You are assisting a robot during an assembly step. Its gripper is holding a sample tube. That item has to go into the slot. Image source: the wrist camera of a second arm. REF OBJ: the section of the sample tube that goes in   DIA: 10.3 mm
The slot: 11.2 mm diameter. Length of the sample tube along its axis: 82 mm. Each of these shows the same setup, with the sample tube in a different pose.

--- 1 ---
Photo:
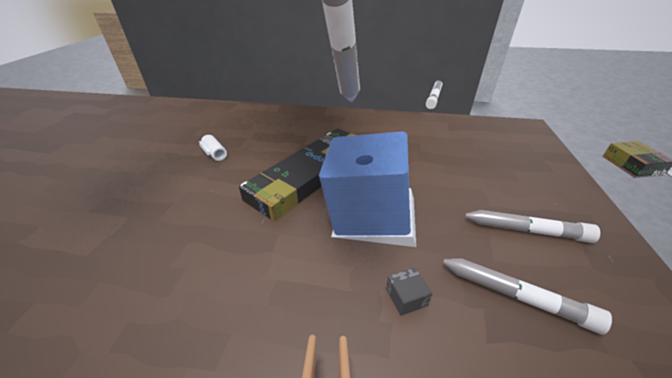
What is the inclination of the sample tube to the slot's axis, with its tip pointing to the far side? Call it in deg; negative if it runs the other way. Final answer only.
34

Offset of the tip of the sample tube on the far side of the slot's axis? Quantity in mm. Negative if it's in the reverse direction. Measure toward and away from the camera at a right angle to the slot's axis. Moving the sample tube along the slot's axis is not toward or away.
-0.9

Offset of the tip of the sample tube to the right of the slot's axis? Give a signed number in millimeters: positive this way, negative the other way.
-2.4

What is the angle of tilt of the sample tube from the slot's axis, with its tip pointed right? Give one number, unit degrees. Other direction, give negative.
-1

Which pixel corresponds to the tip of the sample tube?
x=351, y=99

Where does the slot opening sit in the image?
x=364, y=159

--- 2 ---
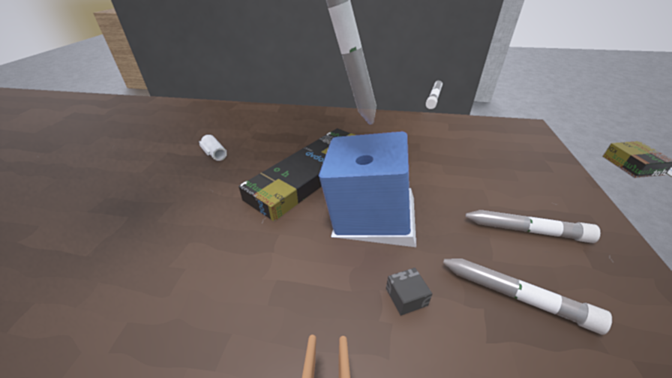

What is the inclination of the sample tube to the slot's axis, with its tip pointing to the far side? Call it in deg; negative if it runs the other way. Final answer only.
-2

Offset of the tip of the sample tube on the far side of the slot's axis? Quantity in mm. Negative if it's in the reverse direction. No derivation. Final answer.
0.2

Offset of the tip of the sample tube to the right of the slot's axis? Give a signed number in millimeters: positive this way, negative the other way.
6.7

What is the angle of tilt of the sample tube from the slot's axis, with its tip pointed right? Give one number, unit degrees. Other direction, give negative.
8

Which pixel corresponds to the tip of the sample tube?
x=371, y=123

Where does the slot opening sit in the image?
x=364, y=159

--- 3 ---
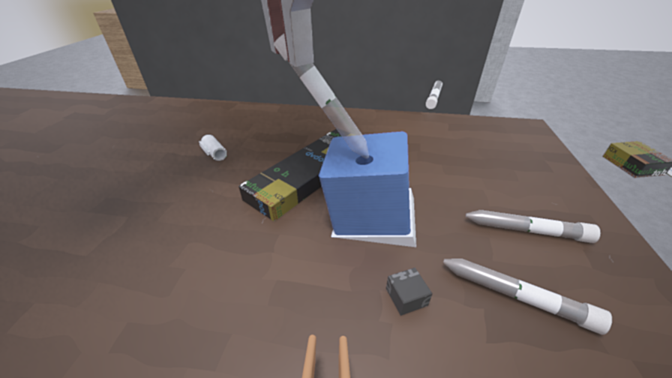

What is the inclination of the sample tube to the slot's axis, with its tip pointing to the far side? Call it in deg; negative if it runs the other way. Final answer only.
-14

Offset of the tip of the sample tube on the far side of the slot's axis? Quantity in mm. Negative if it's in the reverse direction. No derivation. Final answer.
1.1

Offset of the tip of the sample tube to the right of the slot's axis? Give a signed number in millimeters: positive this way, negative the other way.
2.0

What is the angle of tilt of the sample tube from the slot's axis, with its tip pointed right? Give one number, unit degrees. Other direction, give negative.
26

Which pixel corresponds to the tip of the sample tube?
x=367, y=157

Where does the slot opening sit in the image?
x=364, y=159

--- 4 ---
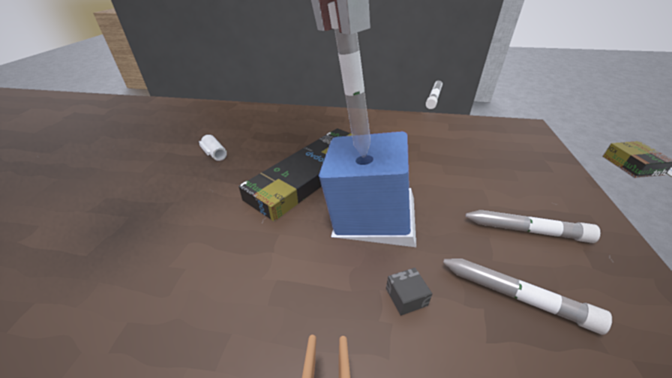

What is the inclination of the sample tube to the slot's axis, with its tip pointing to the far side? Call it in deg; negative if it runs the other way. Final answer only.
0

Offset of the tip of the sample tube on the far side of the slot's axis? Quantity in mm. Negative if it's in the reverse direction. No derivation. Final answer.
0.0

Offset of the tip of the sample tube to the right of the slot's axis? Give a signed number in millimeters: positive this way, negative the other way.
0.0

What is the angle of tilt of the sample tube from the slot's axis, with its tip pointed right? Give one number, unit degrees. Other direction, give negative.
0

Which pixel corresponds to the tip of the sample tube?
x=363, y=156

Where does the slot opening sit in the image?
x=364, y=159

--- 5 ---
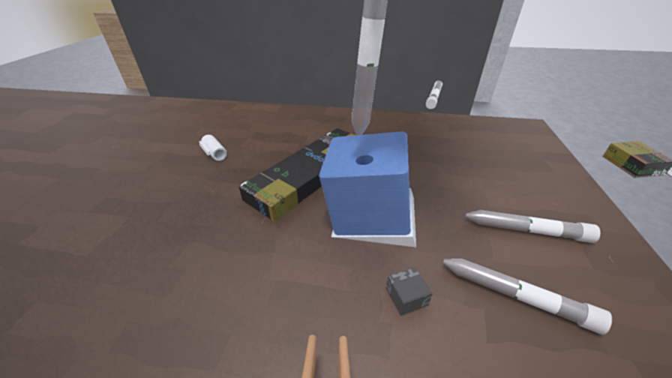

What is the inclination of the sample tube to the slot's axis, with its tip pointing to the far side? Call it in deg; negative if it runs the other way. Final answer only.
0

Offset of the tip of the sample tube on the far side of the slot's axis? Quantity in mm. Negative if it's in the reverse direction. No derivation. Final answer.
0.0

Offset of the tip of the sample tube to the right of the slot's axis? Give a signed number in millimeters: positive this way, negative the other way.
-1.4

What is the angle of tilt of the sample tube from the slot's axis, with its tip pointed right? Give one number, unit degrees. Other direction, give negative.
-14

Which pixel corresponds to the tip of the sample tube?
x=358, y=136

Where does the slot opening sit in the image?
x=364, y=159

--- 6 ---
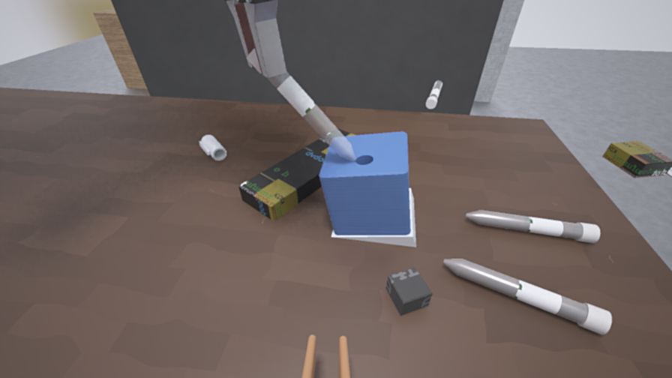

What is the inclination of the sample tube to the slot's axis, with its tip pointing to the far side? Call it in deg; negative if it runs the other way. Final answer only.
-12

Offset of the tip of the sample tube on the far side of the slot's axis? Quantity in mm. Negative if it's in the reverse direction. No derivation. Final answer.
0.2

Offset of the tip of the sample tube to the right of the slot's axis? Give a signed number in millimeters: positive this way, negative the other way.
-6.3

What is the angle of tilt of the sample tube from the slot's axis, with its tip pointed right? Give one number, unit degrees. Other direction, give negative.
31

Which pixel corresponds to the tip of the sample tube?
x=354, y=160

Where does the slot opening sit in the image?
x=364, y=159

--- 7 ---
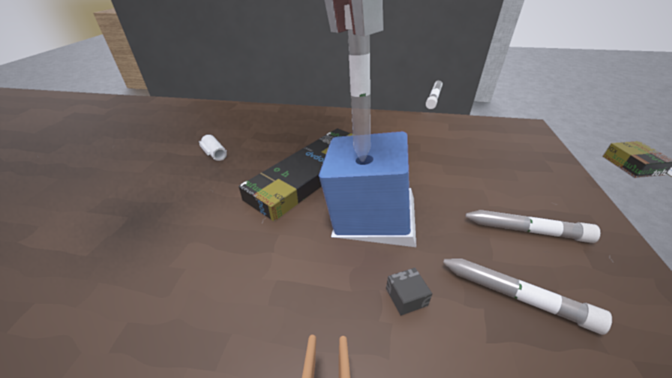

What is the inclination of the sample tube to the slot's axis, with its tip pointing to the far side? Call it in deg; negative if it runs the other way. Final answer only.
-5

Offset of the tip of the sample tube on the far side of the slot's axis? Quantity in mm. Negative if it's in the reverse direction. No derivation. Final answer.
-0.8

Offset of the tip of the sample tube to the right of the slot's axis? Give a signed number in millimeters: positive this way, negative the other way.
-1.2

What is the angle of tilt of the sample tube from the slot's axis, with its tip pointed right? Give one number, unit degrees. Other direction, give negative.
-6

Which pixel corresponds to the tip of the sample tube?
x=362, y=160

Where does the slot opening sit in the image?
x=364, y=159
